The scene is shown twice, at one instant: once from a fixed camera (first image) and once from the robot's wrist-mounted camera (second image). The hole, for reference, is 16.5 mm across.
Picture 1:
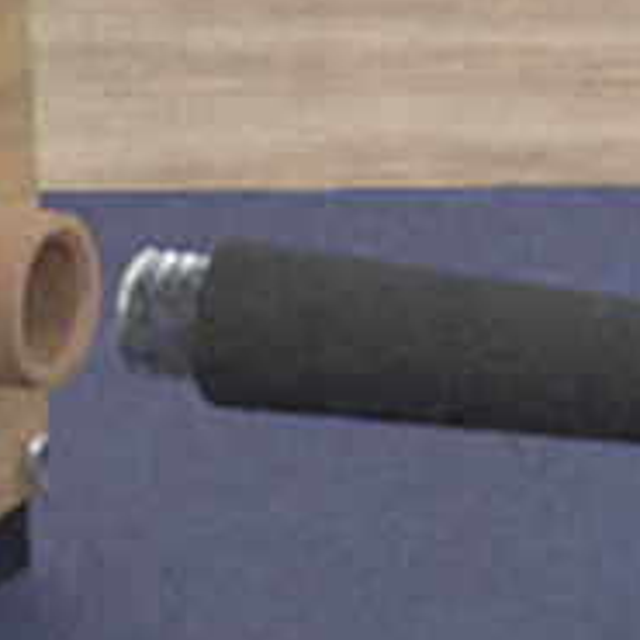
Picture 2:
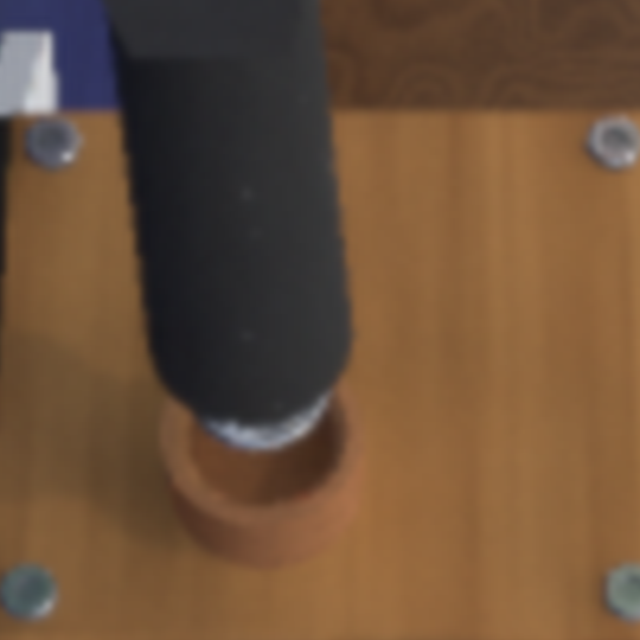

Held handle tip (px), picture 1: (141, 313)
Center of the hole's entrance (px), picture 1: (57, 303)
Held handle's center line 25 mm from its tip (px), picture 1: (326, 335)
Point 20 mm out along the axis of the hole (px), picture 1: (201, 320)
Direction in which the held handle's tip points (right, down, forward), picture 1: [-0.92, -0.14, 0.37]
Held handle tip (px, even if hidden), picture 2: (256, 384)
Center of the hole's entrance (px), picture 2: (261, 431)
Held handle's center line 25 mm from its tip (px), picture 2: (242, 270)
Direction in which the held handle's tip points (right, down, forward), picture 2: [0.00, 0.34, 0.94]
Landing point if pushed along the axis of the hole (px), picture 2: (261, 431)
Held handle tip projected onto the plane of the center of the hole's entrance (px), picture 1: (57, 303)
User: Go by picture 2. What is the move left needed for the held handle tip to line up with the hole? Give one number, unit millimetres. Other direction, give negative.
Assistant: 0
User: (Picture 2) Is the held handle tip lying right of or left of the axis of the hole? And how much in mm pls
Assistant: 0 mm
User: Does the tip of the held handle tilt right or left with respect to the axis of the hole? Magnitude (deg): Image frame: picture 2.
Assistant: 0°
